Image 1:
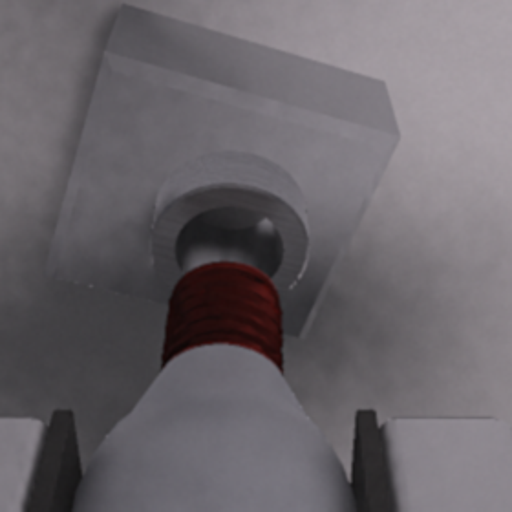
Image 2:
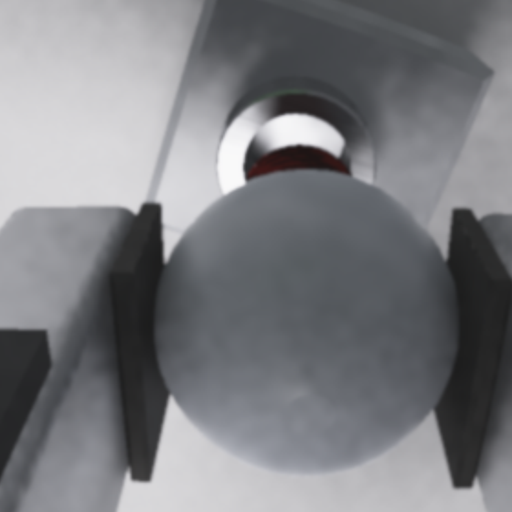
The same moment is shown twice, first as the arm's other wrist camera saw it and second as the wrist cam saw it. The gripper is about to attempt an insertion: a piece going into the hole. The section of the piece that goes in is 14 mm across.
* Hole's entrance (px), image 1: (229, 251)
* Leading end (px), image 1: (225, 302)
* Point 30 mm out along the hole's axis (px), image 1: (221, 443)
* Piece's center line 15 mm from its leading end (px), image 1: (220, 400)
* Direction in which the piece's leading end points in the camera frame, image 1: [0.00, -0.46, 0.89]
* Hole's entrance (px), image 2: (296, 168)
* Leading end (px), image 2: (299, 195)
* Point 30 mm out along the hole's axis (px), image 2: (301, 271)
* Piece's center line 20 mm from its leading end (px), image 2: (303, 270)
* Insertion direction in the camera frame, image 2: [0.09, -0.51, 0.85]
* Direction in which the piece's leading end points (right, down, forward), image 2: [0.09, -0.51, 0.85]
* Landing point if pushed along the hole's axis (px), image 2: (298, 168)
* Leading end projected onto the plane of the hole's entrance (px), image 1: (227, 251)

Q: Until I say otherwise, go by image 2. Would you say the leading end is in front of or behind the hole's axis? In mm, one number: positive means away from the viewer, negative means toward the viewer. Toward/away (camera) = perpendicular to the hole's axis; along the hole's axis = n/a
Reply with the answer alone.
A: 0.0
